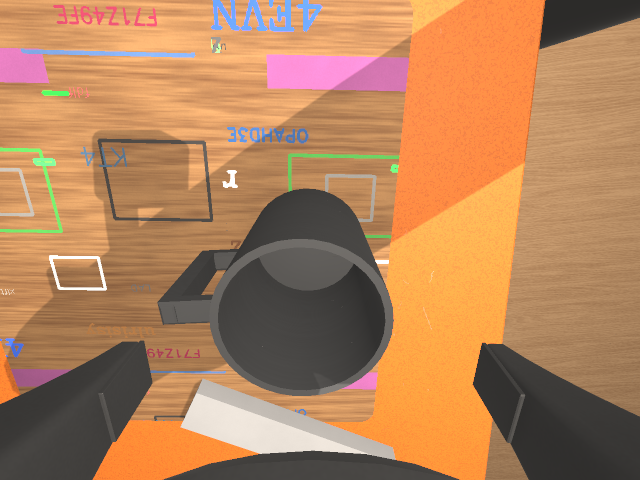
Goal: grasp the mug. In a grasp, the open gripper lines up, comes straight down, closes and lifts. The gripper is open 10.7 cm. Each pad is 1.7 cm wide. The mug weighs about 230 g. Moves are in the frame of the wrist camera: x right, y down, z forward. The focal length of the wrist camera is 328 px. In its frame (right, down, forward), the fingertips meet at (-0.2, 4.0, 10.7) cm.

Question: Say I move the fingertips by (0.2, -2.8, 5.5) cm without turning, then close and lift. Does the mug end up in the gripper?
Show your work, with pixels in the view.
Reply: Open fingertips: (211, 262) and (428, 264)
Their height above the table: 6.5 cm
Way in: clear.
The fingers overlap it by 3.1 cm from their tips.
Width at the pads: 7.4 cm
Once gripped, the pads press on it about 10° from head-on.
Weight: about 230 g
Center of mass: (295, 269), 1.6 cm horizontally from the middle of where it's gripped
The pads can hold that.
Answer: Yes

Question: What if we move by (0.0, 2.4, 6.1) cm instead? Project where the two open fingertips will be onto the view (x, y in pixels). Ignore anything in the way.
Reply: (211, 363) and (419, 364)

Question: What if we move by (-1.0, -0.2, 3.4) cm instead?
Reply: (168, 326) and (416, 328)
